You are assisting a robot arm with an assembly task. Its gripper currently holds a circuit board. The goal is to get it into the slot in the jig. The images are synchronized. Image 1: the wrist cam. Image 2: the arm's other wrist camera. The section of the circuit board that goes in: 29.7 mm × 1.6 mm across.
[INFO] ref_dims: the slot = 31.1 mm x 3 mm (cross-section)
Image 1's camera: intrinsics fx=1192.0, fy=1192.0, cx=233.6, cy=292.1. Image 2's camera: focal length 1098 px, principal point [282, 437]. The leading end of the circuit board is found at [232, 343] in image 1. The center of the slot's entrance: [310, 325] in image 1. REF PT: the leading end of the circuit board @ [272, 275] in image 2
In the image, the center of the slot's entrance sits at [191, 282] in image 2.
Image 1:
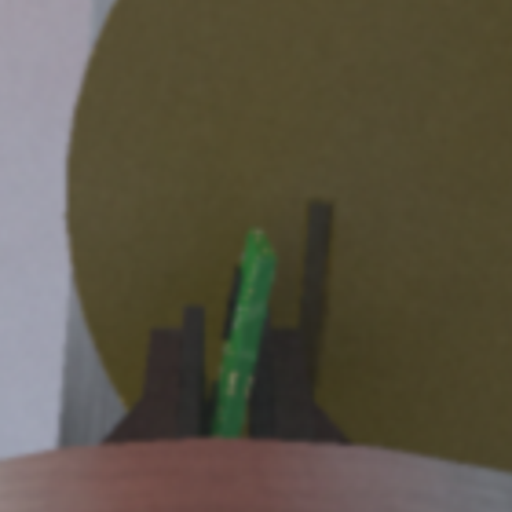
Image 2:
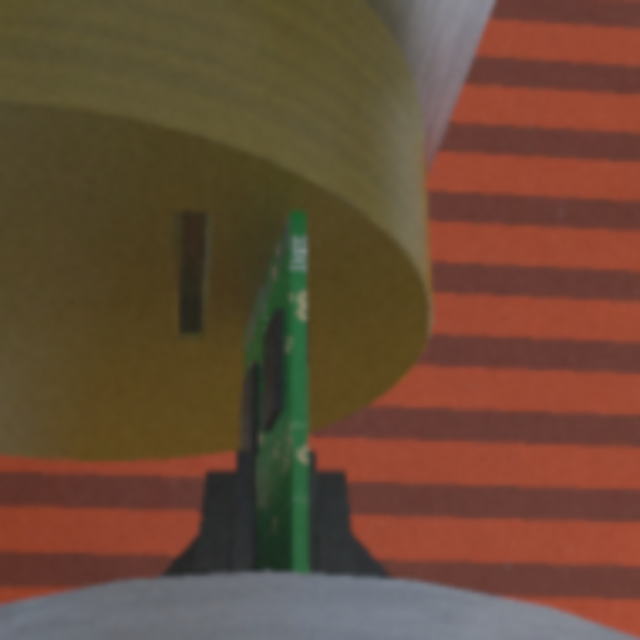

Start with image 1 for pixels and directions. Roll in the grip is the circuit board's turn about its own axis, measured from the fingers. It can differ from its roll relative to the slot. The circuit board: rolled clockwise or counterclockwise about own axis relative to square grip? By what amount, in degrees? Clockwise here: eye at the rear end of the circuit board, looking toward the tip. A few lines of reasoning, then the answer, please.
Across its tip, its midline runs from [226, 341] to [238, 344]
Square in the fingers, that would run from [226, 343] to [238, 343]
So it's rolled about 12° clockwise
Answer: 12° clockwise

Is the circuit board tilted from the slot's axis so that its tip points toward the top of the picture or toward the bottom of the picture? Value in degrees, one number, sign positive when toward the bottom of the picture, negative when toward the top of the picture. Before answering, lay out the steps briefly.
Tip at [232, 343]
50 mm back along its center line: [231, 425]
If it were straight, that would be at [231, 425]
The difference has a component of 0.0 px toward the top of the picture
At about 11.52 px/mm, that's 0.0 / 11.52 = 0.0 mm
Its rear end leans asin(0.0 / 50) = 0° that way
Answer: 0

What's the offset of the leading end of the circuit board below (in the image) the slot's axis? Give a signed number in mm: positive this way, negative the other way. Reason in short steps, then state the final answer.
Tip at [232, 343], slot at [310, 325]
Gap along the axis ≈ 0.1 mm
Pushed straight in, it lands at [232, 342]
Its miss has a component of 17.2 px toward the bottom of the picture
Scale that way ≈ 7.8 px/mm
Offset = 17.2 / 7.8 = 2.2 mm
Answer: 2.2

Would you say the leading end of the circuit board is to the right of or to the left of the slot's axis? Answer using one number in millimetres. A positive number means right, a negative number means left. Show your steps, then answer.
Tip at [232, 343], slot at [310, 325]
Gap along the axis ≈ 0.1 mm
Pushed straight in, it lands at [232, 342]
Its miss has a component of 77.7 px left
Scale that way ≈ 7.86 px/mm
Offset = 77.7 / 7.86 = 9.9 mm
Answer: -9.9

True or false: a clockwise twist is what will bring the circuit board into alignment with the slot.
False

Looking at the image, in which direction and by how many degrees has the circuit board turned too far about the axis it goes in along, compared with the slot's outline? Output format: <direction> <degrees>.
clockwise 6

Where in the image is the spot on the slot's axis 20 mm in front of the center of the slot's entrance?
[321, 348]

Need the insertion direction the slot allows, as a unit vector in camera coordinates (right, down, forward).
[0.00, -0.10, 1.00]

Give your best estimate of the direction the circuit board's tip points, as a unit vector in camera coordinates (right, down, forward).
[0.00, -0.10, 1.00]

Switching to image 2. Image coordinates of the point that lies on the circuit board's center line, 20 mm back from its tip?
[271, 431]

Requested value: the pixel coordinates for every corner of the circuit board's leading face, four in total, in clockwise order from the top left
[291, 208], [306, 210], [256, 329], [244, 328]

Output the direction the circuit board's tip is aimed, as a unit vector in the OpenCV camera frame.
[0.00, -0.94, 0.35]

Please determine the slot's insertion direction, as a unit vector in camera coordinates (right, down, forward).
[0.00, -0.94, 0.35]

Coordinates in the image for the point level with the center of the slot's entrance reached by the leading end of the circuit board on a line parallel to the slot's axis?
[272, 274]

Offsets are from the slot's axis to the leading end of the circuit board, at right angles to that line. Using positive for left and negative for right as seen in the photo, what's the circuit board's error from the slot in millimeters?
-9.8 mm

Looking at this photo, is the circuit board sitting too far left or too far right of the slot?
It's sitting too far right.
